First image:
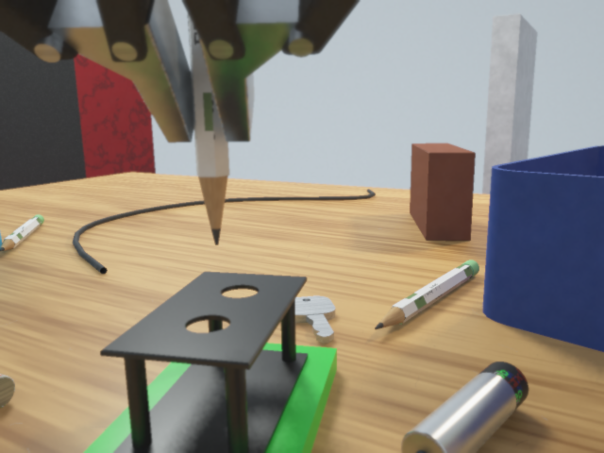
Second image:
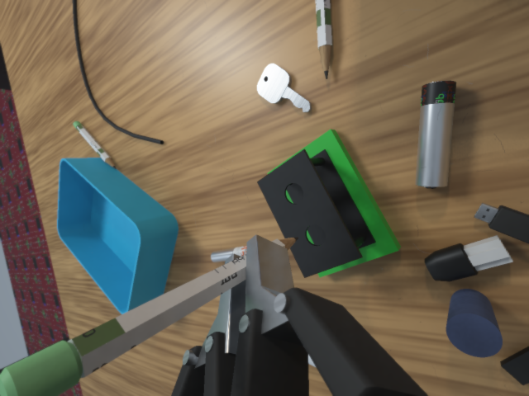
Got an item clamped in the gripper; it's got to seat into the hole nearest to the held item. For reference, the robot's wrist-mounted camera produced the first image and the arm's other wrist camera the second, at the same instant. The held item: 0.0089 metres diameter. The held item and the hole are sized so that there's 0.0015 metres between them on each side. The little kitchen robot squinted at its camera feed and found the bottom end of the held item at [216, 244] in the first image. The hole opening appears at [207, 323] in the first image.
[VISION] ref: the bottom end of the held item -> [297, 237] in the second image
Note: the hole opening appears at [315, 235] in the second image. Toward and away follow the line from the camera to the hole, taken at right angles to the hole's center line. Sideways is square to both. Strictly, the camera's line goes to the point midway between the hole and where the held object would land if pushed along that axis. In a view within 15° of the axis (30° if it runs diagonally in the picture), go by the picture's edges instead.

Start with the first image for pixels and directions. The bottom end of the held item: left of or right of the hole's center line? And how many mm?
3.4 mm right

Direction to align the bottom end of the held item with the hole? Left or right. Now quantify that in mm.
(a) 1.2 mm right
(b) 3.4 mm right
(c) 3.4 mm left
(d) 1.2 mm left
c

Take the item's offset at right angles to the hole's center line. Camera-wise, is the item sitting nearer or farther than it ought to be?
farther
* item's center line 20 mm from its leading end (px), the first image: [212, 168]
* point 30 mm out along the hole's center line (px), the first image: [201, 211]
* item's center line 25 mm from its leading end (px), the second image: [268, 253]
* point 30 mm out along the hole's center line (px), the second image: [287, 251]
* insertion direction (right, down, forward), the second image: [0.57, -0.14, 0.81]
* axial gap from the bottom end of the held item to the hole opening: 20.6 mm
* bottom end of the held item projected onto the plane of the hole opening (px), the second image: [315, 228]
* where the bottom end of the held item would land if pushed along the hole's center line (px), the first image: [220, 318]
